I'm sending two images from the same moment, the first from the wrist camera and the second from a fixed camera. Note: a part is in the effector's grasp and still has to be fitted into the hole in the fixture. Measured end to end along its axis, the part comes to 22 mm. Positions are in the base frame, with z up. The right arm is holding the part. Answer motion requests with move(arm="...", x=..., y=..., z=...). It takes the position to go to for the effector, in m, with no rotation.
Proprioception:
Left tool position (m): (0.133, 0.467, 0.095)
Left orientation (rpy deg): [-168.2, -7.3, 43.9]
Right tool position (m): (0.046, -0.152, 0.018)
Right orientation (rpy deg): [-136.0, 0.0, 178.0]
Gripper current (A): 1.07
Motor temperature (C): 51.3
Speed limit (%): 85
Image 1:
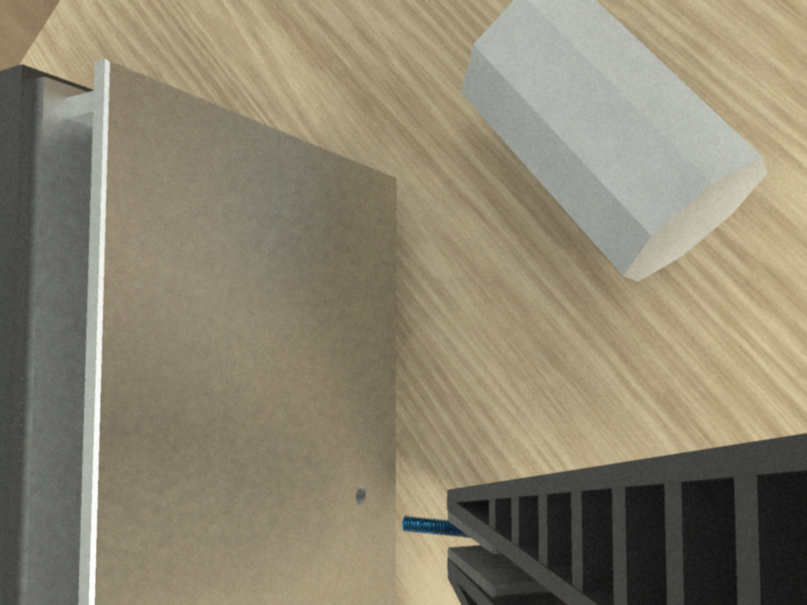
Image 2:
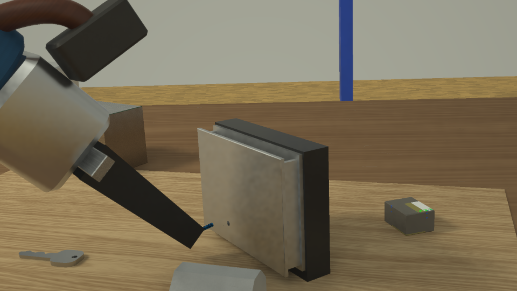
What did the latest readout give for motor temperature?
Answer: 51.3 C
